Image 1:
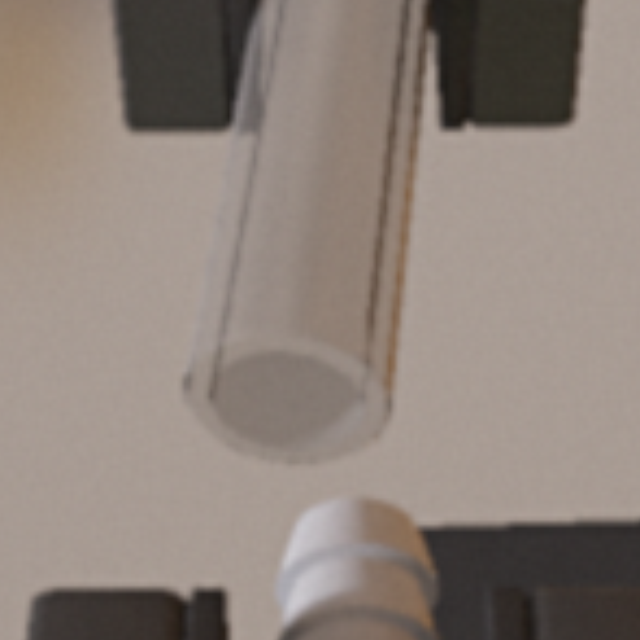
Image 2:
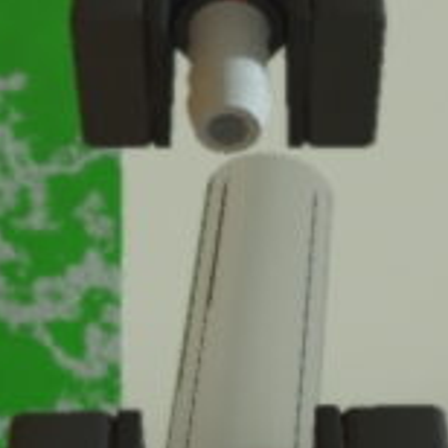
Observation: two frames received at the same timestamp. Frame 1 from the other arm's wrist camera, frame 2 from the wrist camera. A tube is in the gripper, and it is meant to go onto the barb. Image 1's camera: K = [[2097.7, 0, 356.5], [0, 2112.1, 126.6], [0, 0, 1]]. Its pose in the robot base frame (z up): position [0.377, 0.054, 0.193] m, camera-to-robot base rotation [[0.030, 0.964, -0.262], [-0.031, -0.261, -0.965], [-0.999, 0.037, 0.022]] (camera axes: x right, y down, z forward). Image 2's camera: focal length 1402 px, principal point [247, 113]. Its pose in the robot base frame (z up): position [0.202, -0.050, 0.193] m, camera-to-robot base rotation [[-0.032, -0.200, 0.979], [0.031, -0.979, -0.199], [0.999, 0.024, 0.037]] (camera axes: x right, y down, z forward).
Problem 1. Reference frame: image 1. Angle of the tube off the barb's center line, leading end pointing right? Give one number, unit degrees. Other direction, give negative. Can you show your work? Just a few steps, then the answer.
Leading end at [286, 402]
30 mm back along its center line: [330, 105]
If it were straight, that would be at [295, 108]
The difference has a component of 34.7 px right
At about 12.53 px/mm, that's 34.7 / 12.53 = 2.8 mm
Its tail end leans asin(2.8 / 30) = 5° that way, so its leading end points left
Final answer: -5
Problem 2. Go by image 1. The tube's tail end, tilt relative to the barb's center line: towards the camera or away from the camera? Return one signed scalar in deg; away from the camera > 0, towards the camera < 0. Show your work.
Leading end at [286, 402]
30 mm back along its center line: [330, 105]
If it were straight, that would be at [295, 108]
The difference has a component of 3.9 px towards the camera
At about 9.3 px/mm, that's 3.9 / 9.3 = 0.4 mm
Its tail end leans asin(0.4 / 30) = 1° that way, so its leading end points away from the camera
Final answer: -1
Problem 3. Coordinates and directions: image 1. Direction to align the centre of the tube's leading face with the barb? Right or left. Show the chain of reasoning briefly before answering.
Leading end at [286, 402], barb at [357, 535]
Gap along the axis ≈ 11.1 mm
Pushed straight on, it lands at [282, 534]
Its miss has a component of 74.5 px left
Scale that way ≈ 15.25 px/mm
Offset = 74.5 / 15.25 = 4.9 mm
Final answer: right
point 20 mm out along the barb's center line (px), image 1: [357, 306]
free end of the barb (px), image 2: [227, 129]
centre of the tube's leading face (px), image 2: [269, 196]
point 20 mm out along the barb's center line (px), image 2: [226, 256]
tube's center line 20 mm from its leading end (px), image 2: [254, 335]
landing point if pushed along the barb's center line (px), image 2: [268, 129]
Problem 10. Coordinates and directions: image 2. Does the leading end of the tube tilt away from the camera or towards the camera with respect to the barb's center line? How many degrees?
1 degree away
